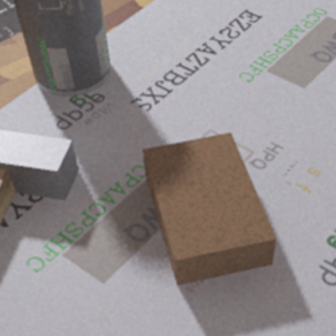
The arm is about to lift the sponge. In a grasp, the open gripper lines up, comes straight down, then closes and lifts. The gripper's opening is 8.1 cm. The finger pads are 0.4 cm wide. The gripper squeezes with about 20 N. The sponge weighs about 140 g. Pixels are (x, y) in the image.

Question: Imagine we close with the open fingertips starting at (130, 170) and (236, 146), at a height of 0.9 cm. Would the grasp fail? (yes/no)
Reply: yes
